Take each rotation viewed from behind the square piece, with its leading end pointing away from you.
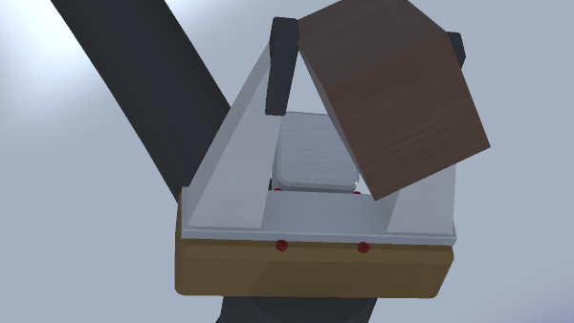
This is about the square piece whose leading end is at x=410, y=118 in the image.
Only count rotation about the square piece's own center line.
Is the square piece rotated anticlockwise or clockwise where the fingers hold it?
clockwise
